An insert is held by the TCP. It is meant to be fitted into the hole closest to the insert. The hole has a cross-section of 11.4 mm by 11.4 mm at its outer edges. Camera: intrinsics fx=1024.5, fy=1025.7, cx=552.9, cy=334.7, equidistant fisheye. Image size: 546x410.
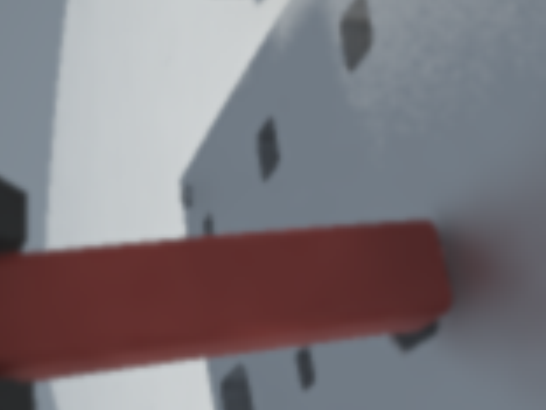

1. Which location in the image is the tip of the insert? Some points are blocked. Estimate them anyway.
(424,275)
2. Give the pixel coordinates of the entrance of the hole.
(406,291)
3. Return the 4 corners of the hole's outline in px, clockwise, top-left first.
(375,259), (419,222), (441,327), (395,357)
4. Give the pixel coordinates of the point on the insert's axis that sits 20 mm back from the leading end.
(240,294)
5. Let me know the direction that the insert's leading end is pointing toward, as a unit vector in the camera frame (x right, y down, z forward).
[0.80, -0.12, 0.59]
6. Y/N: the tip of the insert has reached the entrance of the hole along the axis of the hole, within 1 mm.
yes
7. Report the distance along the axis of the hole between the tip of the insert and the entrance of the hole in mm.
0.3 mm
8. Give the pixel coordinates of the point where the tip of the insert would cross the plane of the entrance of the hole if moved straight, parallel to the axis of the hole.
(427,275)
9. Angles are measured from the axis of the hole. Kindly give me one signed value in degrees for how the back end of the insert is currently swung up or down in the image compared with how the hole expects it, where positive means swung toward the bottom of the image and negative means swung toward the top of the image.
+2°
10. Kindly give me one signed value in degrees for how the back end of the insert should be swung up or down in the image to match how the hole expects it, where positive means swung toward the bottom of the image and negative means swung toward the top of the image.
-2°
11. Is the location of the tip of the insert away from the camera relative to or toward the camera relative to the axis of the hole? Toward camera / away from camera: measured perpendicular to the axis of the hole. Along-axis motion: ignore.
toward
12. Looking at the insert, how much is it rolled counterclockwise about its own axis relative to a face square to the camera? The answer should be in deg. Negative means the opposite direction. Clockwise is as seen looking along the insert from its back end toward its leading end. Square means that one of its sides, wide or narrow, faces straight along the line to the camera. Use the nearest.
14
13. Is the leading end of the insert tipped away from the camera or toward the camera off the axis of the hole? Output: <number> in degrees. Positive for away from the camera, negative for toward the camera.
1
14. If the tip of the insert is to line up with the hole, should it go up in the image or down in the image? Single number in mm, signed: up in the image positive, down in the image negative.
-1.6
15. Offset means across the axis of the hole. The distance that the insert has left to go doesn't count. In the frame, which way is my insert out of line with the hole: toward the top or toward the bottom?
top
